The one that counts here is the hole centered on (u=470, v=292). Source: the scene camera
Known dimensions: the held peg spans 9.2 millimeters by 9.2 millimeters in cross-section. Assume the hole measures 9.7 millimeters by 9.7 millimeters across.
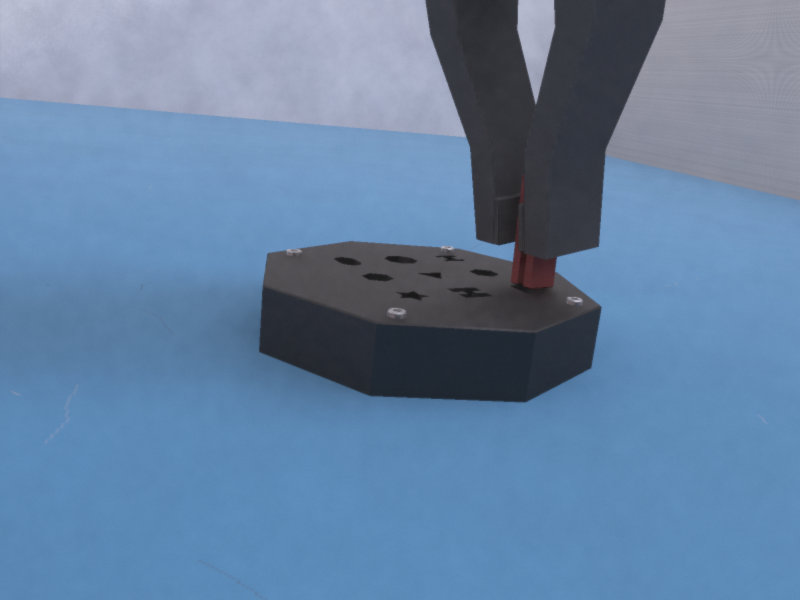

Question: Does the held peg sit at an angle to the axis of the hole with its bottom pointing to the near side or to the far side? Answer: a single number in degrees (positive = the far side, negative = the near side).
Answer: -2

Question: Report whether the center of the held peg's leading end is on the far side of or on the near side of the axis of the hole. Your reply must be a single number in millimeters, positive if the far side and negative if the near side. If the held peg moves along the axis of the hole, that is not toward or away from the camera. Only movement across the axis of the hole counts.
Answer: 17.9

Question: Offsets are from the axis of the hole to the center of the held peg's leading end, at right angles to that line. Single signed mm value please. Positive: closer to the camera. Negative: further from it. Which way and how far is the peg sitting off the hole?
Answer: -17.9

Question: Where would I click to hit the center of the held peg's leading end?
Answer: (531, 285)

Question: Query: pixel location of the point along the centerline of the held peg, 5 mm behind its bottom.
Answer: (533, 269)

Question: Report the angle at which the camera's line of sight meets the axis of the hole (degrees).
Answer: 76

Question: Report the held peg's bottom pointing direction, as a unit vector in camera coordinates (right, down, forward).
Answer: [-0.08, 0.97, 0.23]

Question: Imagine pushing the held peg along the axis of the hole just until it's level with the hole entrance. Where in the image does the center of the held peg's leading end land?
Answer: (531, 286)

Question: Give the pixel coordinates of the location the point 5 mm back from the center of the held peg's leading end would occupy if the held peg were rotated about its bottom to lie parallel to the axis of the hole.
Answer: (534, 269)
